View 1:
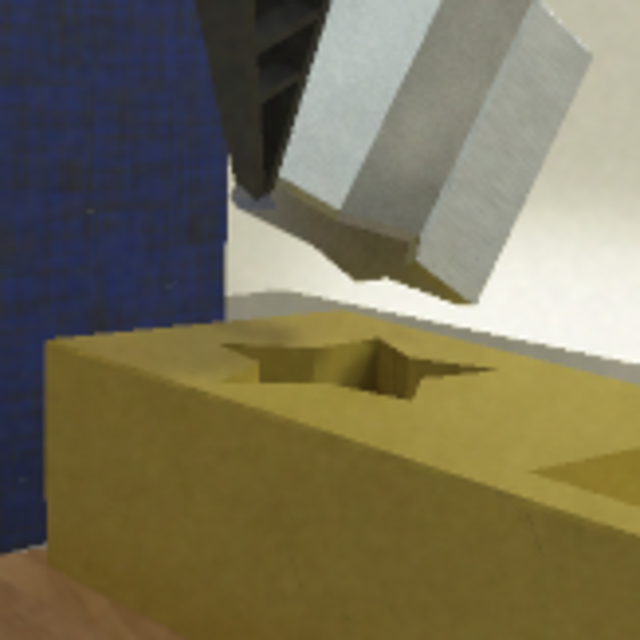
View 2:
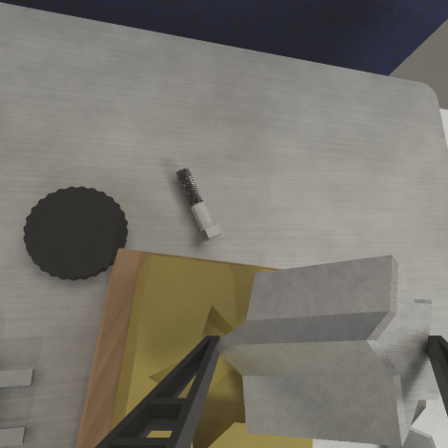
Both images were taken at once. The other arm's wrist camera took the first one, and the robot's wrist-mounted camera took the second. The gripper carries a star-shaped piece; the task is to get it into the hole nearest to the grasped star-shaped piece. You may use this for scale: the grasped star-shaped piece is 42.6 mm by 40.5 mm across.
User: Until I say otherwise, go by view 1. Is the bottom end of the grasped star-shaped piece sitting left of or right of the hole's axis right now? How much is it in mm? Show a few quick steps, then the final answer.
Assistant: Leading end at (344, 244), hole at (346, 365)
Gap along the axis ≈ 16.3 mm
Pushed straight in, it lands at (339, 351)
Its miss has a component of 6.8 px left
Scale that way ≈ 6.66 px/mm
Offset = 6.8 / 6.66 = 1.0 mm
Answer: 1.0 mm left
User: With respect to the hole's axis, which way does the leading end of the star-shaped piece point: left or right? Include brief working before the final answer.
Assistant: Leading end at (344, 244)
30 mm back along its center line: (427, 71)
If it were straight, that would be at (352, 36)
The difference has a component of 78.3 px right
At about 6.71 px/mm, that's 78.3 / 6.71 = 11.7 mm
Its back end leans asin(11.7 / 30) = 23° that way, so its leading end points left
Answer: left
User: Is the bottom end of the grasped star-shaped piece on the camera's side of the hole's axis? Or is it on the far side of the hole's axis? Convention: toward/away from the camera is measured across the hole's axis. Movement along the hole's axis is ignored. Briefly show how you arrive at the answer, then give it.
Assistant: View 1: leading end at (344, 244), hole at (346, 365)
View 2: leading end at (263, 349), hole at (226, 379)
Let g be the gap along the axis, d the offset away from view 1's camera, and s the offset to the right in view 1
s ≈ -1.0 mm
In view 1 it looks 18.0 mm out along the axis: 0.98 g + 0.21 d = 18.0
In view 2 it looks -8.4 mm across the axis (down is positive): -0.76 d + 0.65 s = -8.4
Solving: g = 16.2 mm, d = 10.2 mm
Answer: far side
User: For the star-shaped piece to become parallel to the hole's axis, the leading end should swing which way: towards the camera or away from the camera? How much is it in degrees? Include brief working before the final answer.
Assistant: If it were straight, the star-shaped piece would be seen about 82° from end-on
It's seen about 104° from end-on
Its back end leans 104 - 82 = 22° away from the camera, so its leading end points towards the camera
Answer: 22° away
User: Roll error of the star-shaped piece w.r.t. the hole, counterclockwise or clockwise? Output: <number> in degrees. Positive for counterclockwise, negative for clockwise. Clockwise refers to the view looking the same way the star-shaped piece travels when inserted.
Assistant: 2
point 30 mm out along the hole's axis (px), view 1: (354, 157)
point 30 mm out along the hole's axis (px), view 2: (256, 380)
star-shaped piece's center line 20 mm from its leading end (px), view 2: (320, 347)
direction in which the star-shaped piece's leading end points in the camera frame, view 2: [-0.84, 0.19, 0.50]
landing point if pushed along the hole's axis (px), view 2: (247, 351)
